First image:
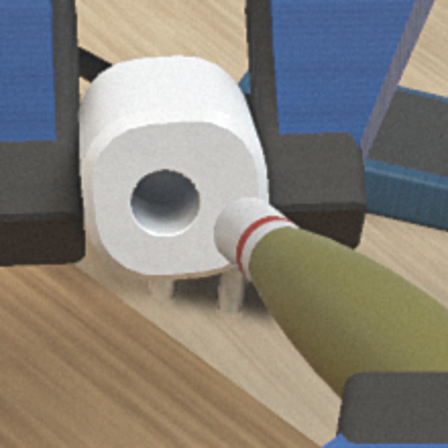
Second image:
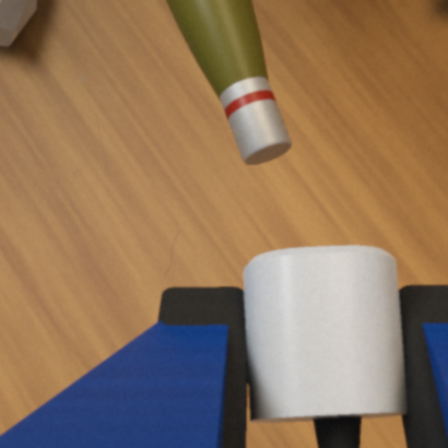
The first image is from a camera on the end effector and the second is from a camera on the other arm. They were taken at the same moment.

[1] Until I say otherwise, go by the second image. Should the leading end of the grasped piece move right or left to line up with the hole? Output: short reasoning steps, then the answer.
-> Leading end at (268, 154), hole at (327, 260)
Gap along the axis ≈ 11.2 mm
Pushed straight in, it lands at (273, 260)
Its miss has a component of 53.5 px left
Scale that way ≈ 9.84 px/mm
Offset = 53.5 / 9.84 = 5.4 mm
So: Right

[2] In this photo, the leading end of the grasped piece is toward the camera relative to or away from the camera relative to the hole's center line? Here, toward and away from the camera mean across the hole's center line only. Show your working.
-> The second image: leading end at (268, 154), hole at (327, 260)
The first image: leading end at (244, 229), hole at (165, 203)
Let g be the gap along the axis, d the offset away from the second image's camera, and s the offset to the right in the second image
s ≈ -5.4 mm
In the second image it looks 11.4 mm out along the axis: 0.98 g - 0.2 d - 0.01 s = 11.4
In the first image it looks 2.9 mm out along the axis: 0.35 g + 0.92 d - 0.14 s = 2.9
Solving: g = 11.2 mm, d = -1.9 mm
So: Toward

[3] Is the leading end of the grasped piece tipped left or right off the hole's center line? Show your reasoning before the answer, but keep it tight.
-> Leading end at (268, 154)
10 mm back along its center line: (235, 67)
If it were straight, that would be at (263, 62)
The difference has a component of 28.1 px left
At about 9.54 px/mm, that's 28.1 / 9.54 = 2.9 mm
Its rear end leans asin(2.9 / 10) = 17° that way, so its leading end points right
So: Right

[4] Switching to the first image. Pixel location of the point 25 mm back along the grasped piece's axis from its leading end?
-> (389, 351)

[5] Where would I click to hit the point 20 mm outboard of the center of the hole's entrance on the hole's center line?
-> (182, 298)

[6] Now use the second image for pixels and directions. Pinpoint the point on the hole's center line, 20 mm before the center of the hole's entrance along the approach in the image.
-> (316, 76)

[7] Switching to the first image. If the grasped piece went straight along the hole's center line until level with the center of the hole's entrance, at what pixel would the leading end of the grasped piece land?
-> (231, 180)
